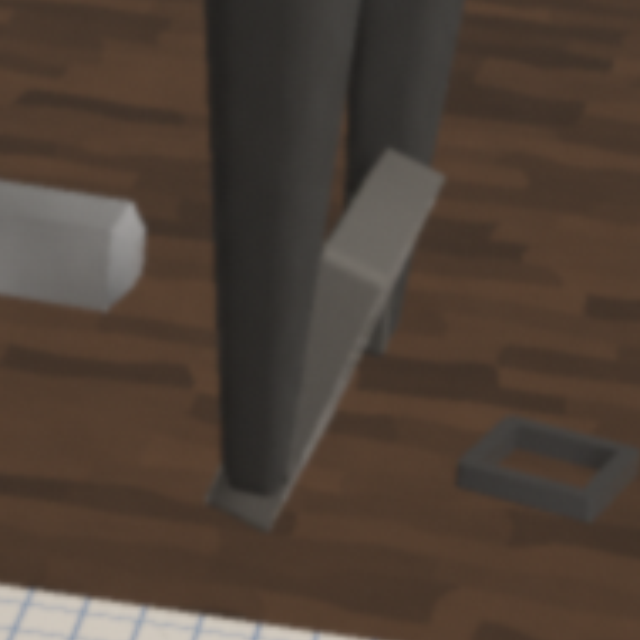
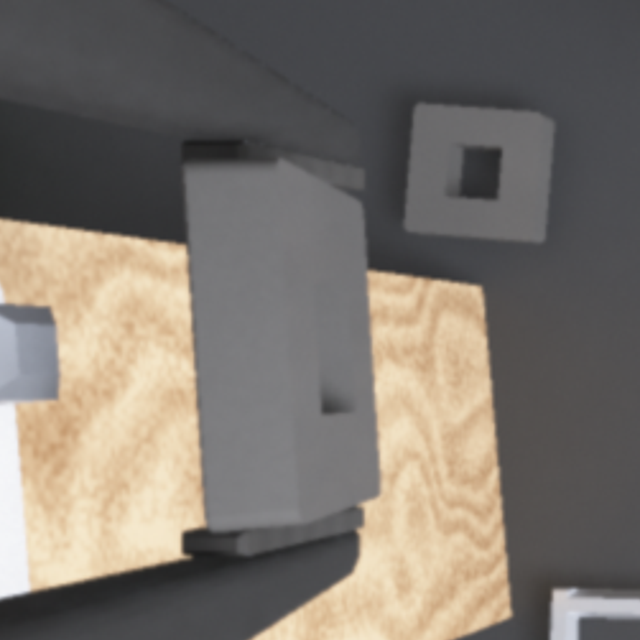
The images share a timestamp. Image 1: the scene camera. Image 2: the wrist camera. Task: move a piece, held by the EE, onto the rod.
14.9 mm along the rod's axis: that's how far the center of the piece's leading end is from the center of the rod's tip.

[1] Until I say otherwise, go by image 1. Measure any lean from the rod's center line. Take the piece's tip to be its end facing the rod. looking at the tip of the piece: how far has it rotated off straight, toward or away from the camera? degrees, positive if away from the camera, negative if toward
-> -5.7°
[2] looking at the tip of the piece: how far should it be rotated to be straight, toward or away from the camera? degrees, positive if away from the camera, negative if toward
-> +5.7°
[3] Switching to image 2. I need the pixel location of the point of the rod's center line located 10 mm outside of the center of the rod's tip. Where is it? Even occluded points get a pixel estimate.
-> [164, 337]
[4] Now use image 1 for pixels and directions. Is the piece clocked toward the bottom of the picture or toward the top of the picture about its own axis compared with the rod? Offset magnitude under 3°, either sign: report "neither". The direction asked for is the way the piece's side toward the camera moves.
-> neither
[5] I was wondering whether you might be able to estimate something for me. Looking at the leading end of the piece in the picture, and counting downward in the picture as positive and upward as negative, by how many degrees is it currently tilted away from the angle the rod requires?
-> -17.1°
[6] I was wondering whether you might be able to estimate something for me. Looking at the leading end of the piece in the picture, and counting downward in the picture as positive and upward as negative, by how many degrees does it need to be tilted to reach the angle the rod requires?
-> +17.1°
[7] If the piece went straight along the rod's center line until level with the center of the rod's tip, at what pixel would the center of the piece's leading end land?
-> [131, 294]
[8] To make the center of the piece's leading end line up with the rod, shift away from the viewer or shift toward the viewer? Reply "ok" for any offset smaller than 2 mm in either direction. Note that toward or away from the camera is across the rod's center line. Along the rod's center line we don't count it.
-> ok
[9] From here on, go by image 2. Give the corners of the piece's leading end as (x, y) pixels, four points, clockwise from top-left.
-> [178, 156], [287, 205], [307, 502], [203, 534]
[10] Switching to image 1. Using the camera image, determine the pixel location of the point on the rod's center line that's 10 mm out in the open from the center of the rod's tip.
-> [247, 277]
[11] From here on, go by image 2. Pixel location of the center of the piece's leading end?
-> [250, 350]
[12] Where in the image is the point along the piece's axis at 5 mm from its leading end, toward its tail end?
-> [320, 346]
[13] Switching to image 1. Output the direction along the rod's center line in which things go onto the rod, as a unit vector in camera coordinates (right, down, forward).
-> [-0.97, -0.14, 0.21]
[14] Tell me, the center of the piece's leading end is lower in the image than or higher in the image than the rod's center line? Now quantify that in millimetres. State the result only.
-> Lower, 3.1 mm
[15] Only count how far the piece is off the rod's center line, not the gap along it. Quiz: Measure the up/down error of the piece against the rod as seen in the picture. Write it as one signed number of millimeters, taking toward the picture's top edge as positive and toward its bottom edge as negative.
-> -3.1 mm
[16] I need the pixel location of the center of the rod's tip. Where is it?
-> [138, 259]
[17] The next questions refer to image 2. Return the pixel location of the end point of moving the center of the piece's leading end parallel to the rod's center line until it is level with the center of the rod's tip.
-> [67, 368]
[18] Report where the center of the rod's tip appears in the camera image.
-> [38, 349]
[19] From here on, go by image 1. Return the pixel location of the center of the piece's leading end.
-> [295, 321]
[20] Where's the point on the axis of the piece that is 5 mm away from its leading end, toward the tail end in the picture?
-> [346, 346]
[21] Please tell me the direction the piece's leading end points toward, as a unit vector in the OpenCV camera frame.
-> [-0.89, -0.44, 0.12]
